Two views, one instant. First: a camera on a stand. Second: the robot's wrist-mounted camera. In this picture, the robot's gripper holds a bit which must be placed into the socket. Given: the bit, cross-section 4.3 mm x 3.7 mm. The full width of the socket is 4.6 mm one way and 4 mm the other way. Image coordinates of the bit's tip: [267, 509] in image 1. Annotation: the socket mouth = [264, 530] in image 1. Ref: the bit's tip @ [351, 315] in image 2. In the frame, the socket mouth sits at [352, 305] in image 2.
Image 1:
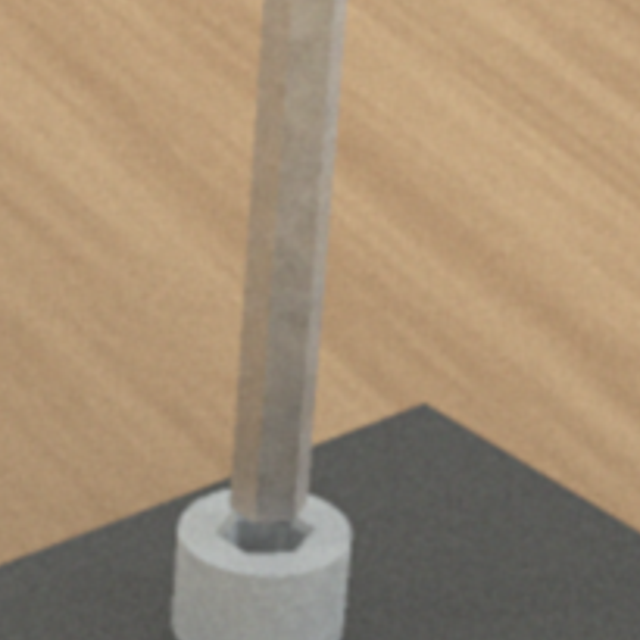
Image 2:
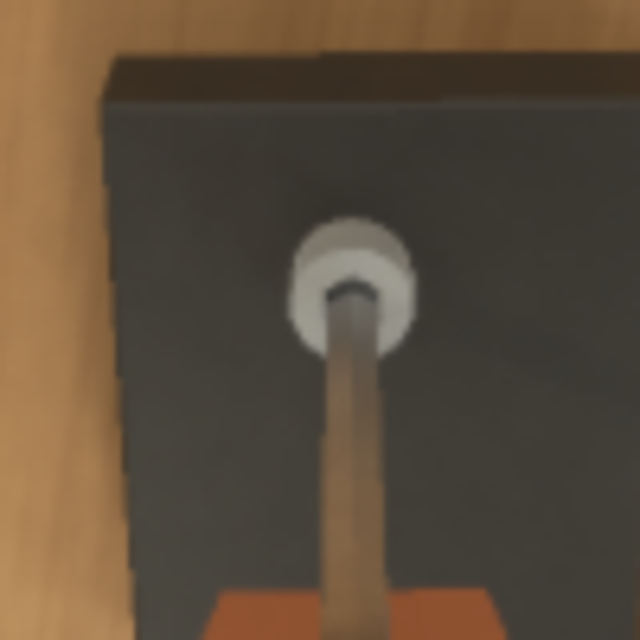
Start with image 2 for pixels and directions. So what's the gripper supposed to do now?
It's lined up and straight, so guide it straight in.
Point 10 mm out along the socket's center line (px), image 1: [277, 370]
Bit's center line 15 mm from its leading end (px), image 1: [286, 261]
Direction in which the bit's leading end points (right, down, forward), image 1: [0.03, 0.78, 0.63]
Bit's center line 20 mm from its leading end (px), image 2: [352, 432]
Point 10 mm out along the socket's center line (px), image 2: [352, 361]
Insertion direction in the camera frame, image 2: [0.01, -0.47, 0.88]
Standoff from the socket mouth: 1 mm
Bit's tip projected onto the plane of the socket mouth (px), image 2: [351, 307]
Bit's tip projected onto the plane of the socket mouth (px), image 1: [266, 531]
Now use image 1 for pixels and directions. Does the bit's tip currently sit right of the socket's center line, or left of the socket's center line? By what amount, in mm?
0 mm
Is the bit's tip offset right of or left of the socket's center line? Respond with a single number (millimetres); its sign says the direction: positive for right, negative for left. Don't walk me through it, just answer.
0
